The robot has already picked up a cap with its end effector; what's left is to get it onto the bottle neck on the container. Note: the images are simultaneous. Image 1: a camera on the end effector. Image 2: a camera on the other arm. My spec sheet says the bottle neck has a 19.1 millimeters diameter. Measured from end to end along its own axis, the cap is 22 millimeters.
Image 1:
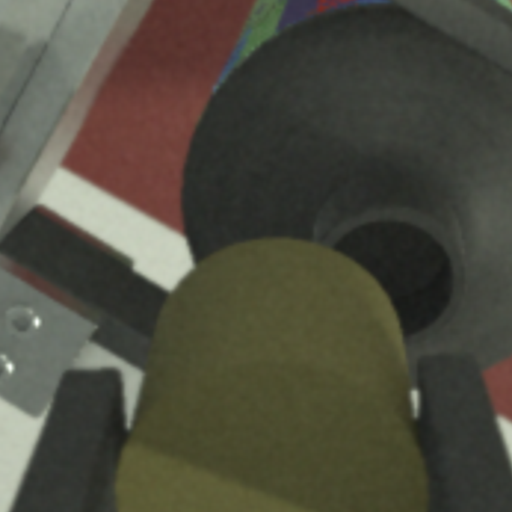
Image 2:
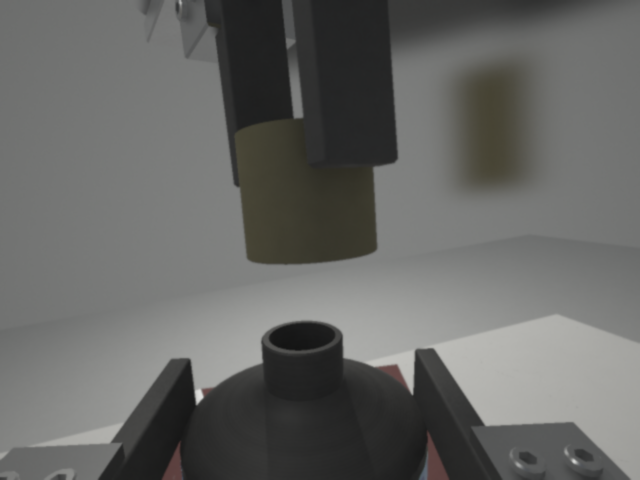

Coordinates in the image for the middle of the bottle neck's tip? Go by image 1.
(388, 280)
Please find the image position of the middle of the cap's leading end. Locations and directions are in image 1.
(278, 350)
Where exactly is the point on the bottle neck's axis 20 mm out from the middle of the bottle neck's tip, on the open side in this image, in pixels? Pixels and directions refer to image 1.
(390, 373)
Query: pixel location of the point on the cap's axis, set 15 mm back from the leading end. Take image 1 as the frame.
(274, 443)
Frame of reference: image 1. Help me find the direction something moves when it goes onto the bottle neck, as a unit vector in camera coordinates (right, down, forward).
[0.07, -0.28, 0.96]
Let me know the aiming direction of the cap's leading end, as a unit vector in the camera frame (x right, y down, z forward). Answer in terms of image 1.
[0.01, -0.27, 0.96]
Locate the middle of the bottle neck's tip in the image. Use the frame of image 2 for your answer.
(302, 335)
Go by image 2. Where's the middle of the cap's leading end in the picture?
(312, 253)
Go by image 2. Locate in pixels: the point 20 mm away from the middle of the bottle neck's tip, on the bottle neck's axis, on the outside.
(298, 251)
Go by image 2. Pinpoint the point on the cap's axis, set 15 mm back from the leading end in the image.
(306, 173)
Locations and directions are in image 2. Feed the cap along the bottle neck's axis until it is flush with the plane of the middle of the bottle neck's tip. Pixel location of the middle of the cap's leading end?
(316, 357)
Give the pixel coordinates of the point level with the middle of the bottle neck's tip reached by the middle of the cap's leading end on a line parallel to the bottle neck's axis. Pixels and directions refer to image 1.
(293, 253)
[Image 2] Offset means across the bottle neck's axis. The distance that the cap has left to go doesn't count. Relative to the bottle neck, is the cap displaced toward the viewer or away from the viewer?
Toward the viewer
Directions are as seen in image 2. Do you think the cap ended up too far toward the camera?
Yes
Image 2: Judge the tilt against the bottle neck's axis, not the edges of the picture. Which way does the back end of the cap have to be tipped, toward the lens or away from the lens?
Toward the lens
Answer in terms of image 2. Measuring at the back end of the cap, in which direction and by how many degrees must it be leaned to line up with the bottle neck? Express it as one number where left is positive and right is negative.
-2°
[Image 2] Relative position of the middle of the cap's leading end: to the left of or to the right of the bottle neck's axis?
Right
